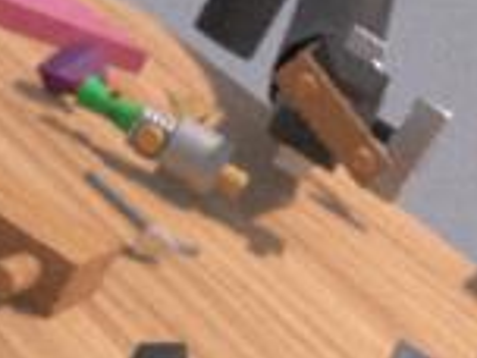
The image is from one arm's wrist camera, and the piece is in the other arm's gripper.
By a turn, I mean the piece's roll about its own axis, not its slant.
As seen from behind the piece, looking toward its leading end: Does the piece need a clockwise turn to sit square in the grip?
Yes

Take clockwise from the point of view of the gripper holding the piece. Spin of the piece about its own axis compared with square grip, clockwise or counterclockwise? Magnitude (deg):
Counterclockwise, 19 deg

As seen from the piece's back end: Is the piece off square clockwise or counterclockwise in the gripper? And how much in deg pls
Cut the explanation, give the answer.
Counterclockwise, 19 deg

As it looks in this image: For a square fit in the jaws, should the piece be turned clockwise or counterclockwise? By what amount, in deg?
Counterclockwise, 19 deg
